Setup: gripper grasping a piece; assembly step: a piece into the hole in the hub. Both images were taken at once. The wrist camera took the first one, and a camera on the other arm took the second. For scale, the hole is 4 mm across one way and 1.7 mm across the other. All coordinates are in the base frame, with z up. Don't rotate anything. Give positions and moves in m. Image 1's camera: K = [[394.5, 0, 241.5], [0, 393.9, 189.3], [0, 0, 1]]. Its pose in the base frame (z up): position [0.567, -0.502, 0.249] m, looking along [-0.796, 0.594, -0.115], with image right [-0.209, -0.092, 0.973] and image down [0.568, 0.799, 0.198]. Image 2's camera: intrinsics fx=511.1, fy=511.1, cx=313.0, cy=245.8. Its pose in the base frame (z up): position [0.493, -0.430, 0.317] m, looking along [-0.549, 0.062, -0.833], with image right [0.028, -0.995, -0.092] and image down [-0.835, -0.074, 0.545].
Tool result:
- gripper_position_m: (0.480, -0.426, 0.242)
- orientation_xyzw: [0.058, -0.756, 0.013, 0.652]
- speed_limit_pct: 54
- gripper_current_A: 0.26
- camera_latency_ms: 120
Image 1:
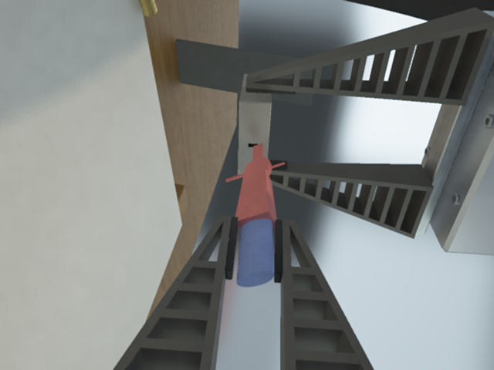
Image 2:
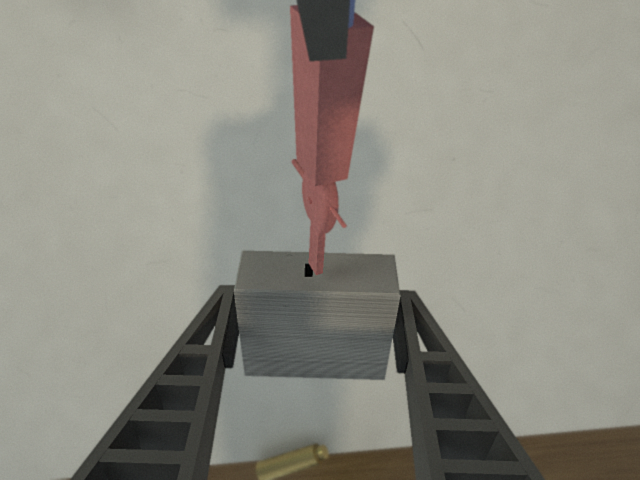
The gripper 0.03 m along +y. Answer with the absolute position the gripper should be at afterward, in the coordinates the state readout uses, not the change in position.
(0.480, -0.396, 0.242)
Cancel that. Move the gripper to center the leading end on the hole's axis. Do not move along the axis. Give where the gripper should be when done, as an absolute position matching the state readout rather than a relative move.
(0.480, -0.424, 0.240)
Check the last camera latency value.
120 ms
